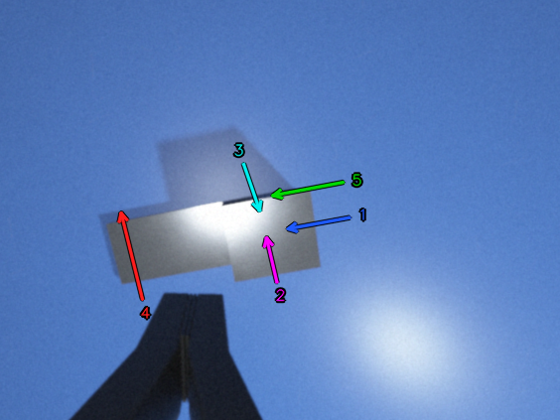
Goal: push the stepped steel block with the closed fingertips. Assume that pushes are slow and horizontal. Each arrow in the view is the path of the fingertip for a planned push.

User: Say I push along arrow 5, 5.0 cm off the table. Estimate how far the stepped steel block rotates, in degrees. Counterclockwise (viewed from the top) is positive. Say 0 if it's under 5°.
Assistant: 10
